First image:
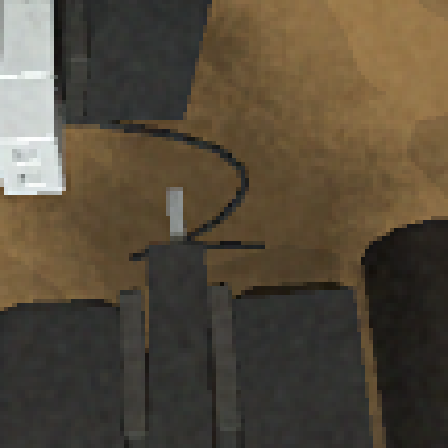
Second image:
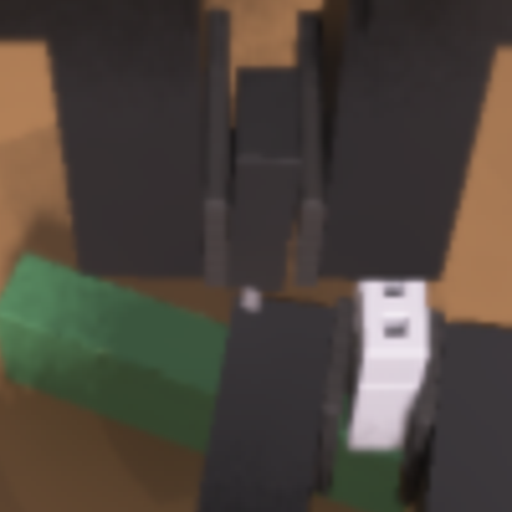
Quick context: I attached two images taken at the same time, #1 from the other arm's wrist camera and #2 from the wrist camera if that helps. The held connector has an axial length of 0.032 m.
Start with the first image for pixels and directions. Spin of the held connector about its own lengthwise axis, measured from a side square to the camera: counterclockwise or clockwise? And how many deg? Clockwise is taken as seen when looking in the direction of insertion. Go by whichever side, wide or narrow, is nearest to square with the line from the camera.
Unclear from this view: probably between 26.0° clockwise and 7.0° counterclockwise. I'd look again from closer, or from another side.
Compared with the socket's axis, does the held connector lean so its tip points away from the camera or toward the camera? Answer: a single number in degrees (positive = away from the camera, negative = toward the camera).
-1.4
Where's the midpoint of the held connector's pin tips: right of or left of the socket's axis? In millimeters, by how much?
Right, 16.5 mm
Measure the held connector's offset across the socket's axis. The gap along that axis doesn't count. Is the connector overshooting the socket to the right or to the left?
right
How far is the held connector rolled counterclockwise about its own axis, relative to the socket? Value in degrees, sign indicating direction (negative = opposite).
0.0
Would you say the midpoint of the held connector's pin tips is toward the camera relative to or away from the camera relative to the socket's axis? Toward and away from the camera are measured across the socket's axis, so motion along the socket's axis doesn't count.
Toward
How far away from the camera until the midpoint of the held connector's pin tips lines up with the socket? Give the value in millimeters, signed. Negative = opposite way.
1.4
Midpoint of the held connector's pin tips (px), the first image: [176, 202]
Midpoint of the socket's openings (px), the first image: [29, 169]
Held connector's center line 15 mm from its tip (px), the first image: [179, 326]
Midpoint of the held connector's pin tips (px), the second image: [250, 282]
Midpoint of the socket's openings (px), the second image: [394, 305]
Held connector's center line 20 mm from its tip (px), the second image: [261, 181]
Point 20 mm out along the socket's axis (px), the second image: [413, 213]
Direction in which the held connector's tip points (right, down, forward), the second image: [-0.04, 0.56, 0.83]
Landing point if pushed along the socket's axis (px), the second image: [249, 308]
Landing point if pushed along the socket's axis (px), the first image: [172, 156]
